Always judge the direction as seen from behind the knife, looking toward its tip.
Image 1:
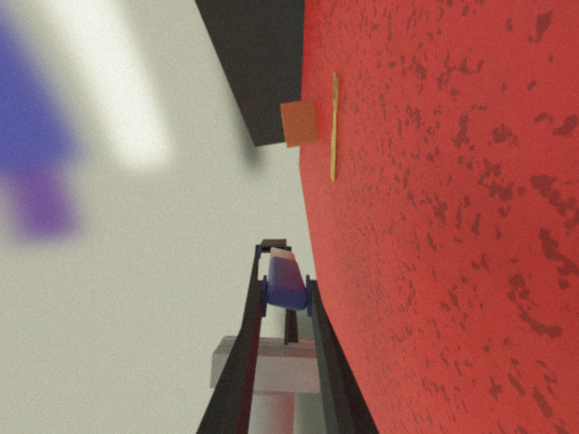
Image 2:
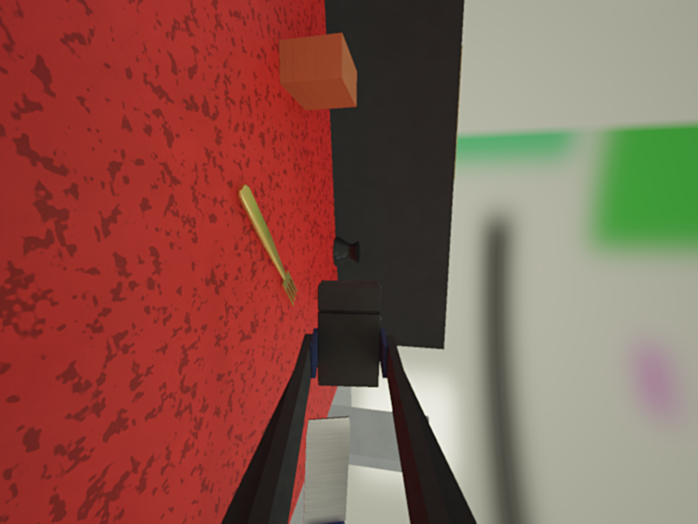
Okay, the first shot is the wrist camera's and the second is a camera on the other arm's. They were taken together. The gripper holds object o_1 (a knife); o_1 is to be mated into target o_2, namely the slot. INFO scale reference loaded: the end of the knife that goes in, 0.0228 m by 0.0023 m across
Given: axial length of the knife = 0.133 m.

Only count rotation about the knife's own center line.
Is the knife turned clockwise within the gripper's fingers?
yes

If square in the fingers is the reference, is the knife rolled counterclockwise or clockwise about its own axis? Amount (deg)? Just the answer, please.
14.0° clockwise
